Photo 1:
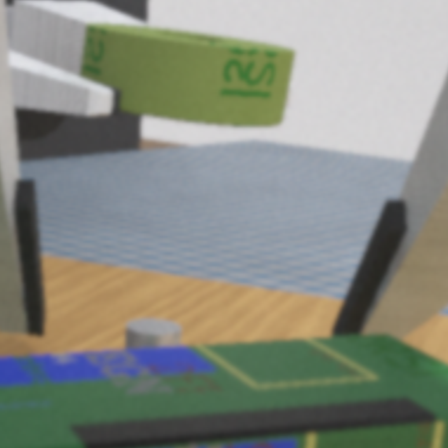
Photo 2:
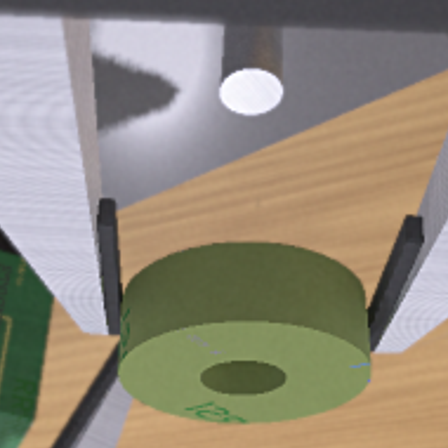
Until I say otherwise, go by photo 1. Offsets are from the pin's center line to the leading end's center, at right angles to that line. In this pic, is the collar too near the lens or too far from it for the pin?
Too near
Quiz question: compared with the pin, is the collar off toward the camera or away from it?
Toward it
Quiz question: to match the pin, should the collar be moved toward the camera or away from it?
Away from it
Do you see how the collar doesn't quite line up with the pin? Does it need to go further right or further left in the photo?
It needs to go further left.
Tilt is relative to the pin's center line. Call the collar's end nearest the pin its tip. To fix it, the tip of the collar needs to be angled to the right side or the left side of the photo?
It needs to be angled to the right side.
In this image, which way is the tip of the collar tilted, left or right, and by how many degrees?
Left, 5 degrees
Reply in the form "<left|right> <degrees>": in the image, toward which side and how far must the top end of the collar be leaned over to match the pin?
left 5
